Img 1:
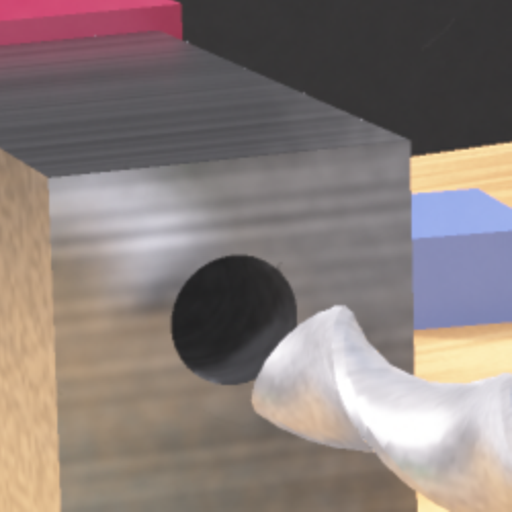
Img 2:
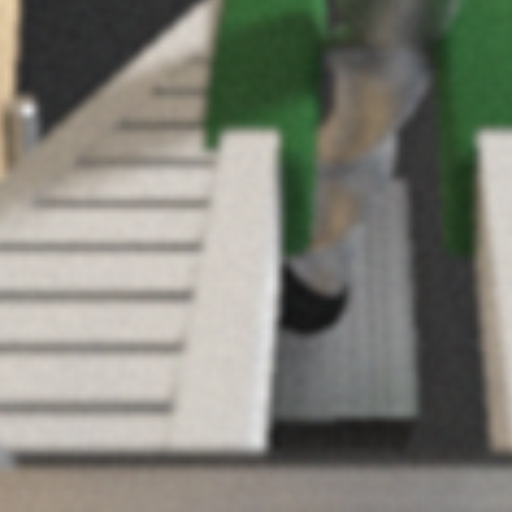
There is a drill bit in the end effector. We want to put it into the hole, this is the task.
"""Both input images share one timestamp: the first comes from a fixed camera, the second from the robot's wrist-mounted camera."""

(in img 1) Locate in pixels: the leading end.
(301, 362)
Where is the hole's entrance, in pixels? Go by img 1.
(234, 320)
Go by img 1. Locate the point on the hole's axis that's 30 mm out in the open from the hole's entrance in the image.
(452, 458)
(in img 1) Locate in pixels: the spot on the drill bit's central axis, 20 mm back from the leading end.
(460, 432)
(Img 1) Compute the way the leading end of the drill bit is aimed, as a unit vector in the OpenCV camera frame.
[-0.19, -0.07, 0.98]
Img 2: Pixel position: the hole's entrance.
(306, 294)
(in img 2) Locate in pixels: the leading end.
(310, 259)
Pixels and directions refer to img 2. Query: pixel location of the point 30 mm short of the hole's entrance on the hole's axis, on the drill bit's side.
(317, 178)
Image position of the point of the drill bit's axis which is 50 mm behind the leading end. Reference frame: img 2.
(385, 25)
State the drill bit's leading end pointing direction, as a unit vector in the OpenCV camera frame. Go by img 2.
[-0.14, 0.52, 0.85]
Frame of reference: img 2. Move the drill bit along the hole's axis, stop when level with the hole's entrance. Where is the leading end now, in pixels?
(306, 294)
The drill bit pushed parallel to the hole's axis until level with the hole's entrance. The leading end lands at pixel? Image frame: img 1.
(234, 319)
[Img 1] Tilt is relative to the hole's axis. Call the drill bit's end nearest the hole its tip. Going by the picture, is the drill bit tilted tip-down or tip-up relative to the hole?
tip-down
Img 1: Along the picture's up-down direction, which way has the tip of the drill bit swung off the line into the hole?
Downward
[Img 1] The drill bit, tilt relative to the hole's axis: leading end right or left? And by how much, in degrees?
left, 1 deg
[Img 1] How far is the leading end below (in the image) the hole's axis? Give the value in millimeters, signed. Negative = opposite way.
0
